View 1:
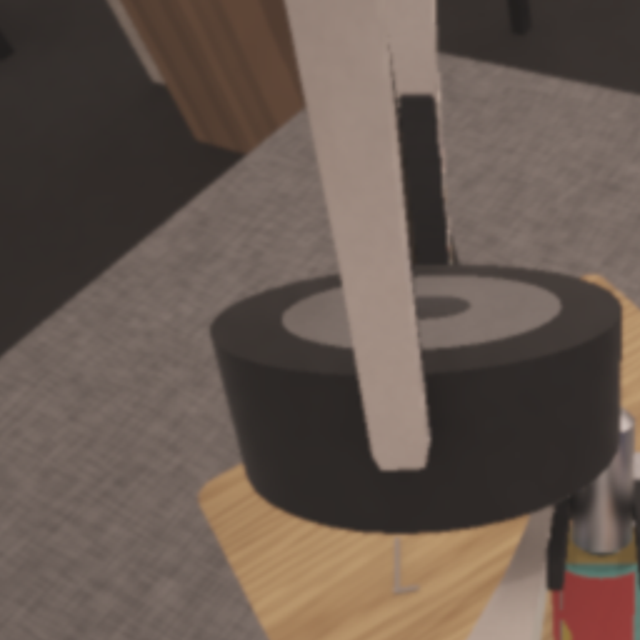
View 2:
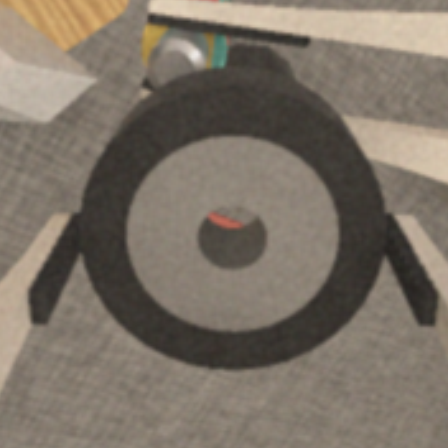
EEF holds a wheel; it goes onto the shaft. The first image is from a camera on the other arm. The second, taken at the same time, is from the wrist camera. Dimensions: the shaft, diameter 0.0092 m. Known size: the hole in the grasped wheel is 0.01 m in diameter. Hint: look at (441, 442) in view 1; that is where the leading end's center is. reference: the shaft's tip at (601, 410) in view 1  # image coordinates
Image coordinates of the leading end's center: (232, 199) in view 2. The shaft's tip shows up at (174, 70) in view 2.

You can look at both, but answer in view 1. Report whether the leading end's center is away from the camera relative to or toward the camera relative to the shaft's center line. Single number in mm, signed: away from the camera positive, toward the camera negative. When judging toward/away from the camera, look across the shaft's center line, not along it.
-9.4
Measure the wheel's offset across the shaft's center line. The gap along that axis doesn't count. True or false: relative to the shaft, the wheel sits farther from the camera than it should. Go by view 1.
False
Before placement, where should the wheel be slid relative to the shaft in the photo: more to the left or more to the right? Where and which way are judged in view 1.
It should be slid more to the right.
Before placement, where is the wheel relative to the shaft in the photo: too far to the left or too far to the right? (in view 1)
It's too far to the left.
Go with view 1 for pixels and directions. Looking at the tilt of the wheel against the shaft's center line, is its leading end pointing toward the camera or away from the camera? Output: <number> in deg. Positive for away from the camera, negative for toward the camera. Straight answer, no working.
0.2
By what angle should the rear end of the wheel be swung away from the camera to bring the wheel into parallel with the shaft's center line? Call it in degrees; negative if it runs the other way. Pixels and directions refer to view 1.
0.2
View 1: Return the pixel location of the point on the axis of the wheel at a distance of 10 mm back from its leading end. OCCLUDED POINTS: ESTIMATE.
(432, 364)
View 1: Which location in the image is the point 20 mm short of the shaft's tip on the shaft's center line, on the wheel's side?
(601, 260)
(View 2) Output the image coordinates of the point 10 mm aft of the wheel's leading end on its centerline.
(232, 221)
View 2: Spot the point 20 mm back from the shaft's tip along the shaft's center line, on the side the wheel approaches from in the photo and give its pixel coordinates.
(162, 97)
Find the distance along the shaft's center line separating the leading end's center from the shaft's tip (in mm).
0.6 mm
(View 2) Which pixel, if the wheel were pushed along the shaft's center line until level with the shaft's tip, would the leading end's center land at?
(232, 198)
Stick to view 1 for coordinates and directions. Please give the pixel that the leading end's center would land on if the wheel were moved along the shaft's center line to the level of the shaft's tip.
(441, 447)
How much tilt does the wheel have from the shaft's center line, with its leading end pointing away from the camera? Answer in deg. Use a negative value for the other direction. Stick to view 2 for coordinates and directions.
0.2
